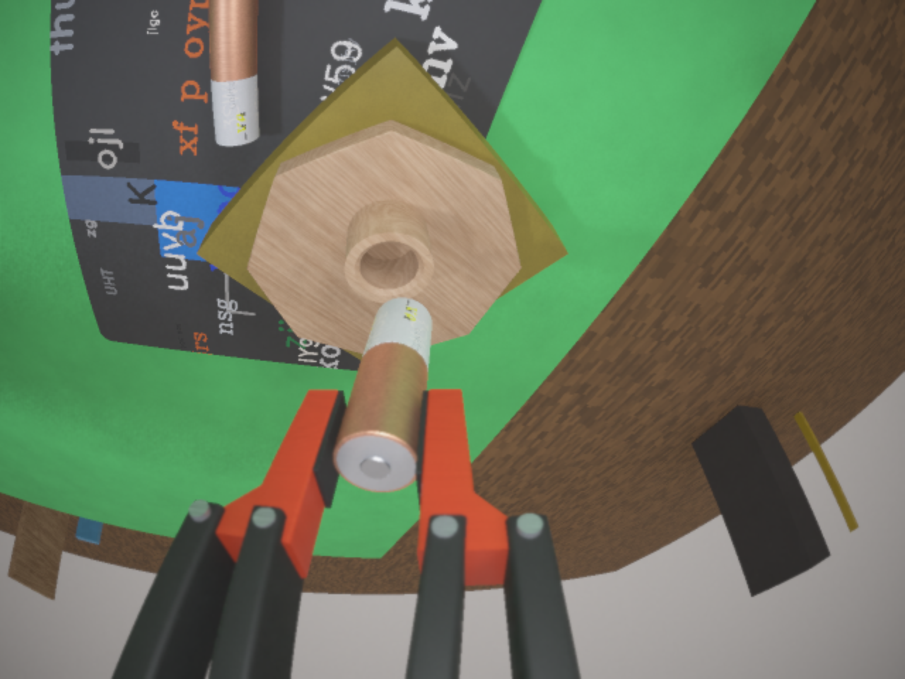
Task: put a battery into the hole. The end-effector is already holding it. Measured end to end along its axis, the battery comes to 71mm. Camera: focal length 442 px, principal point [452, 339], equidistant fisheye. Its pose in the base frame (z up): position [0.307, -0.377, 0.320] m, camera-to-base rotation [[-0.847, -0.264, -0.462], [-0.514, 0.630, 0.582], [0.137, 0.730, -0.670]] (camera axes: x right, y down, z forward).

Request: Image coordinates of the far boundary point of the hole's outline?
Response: [390, 292]

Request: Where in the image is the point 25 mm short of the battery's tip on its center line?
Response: [395, 360]

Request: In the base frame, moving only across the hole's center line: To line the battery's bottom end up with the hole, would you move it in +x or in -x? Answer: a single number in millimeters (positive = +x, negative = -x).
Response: 5.9

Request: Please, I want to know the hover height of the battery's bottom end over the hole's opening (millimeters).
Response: 25.7 mm

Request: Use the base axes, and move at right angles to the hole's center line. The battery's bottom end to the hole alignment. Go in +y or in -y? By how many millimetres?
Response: -y, 2.3 mm

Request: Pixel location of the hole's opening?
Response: [389, 269]

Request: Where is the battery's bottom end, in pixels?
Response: [403, 323]

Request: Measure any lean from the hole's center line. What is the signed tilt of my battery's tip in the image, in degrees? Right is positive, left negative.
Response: 8°

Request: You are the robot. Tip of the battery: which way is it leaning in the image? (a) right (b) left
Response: a

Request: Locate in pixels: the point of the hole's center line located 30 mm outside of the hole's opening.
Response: [392, 322]

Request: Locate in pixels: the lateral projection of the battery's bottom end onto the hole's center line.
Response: [391, 314]

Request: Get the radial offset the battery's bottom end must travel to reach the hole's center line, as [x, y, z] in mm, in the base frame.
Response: [5.9, -2.3, 0.0]

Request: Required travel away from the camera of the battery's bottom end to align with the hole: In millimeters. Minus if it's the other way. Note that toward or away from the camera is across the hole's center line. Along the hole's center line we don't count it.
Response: -4.9

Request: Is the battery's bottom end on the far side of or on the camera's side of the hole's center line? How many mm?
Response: far side, 4.9 mm

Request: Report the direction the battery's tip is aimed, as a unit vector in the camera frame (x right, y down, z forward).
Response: [0.00, -0.51, 0.86]

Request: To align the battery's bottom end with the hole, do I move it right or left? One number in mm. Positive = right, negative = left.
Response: -4.0

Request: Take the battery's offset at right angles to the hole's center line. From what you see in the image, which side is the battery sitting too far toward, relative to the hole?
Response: The right

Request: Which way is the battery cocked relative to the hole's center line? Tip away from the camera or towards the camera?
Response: away

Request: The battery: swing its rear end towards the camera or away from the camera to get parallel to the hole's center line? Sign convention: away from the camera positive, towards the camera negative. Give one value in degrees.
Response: 17

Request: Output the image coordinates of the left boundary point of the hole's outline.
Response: [359, 272]

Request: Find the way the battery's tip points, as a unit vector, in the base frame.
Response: [-0.27, 0.18, -0.95]

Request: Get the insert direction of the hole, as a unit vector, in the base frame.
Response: [0.00, 0.00, -1.00]

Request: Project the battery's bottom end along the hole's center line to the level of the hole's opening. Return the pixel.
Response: [399, 278]
